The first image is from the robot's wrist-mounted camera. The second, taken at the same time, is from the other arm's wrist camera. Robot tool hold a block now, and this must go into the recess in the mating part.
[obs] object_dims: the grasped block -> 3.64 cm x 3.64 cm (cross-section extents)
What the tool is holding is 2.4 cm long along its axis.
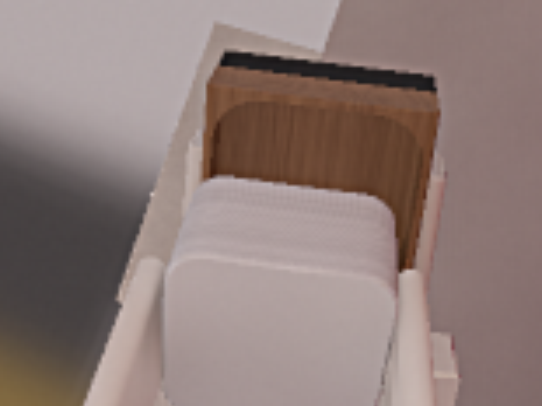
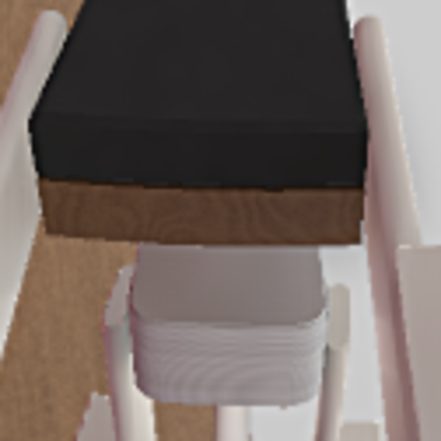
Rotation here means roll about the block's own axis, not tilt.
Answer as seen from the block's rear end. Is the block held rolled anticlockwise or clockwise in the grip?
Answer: clockwise

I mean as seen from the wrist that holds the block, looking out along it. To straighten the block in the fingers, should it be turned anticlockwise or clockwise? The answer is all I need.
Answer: anticlockwise
